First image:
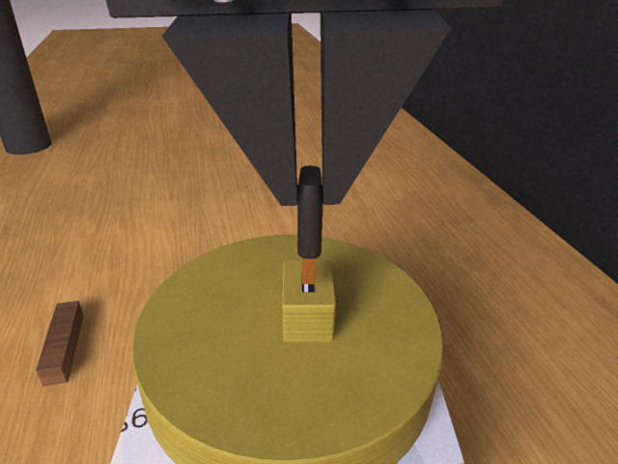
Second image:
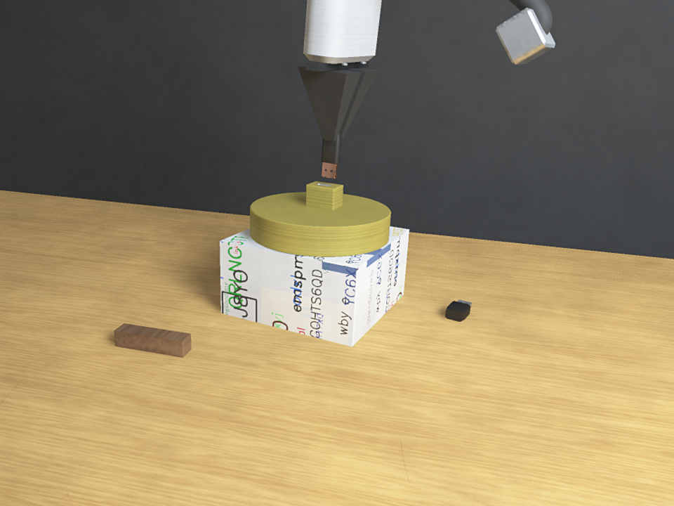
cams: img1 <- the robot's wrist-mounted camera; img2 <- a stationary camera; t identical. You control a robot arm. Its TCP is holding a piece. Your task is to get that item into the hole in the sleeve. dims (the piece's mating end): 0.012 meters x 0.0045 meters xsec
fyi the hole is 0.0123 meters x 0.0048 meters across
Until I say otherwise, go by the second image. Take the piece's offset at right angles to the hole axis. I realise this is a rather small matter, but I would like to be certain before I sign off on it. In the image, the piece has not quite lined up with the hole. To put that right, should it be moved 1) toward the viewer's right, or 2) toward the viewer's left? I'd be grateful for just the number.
2
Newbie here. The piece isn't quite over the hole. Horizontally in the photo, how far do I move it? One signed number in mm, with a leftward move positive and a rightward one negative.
+3 mm
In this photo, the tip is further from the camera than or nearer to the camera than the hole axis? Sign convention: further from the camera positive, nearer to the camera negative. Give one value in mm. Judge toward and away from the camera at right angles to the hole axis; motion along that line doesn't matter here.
-2
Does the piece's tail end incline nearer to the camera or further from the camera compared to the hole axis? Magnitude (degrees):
Nearer, 1°
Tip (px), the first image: (308, 272)
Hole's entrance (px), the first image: (308, 281)
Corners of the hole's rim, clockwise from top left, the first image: (301, 270), (314, 270), (315, 292), (302, 292)
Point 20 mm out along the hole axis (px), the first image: (309, 235)
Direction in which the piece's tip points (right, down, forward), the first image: [-0.01, 0.81, 0.58]
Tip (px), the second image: (329, 177)
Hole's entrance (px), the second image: (324, 184)
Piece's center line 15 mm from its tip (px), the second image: (330, 158)
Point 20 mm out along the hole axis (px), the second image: (325, 160)
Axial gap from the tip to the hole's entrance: 7 mm
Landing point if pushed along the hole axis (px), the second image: (328, 185)
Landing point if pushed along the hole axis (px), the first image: (308, 288)
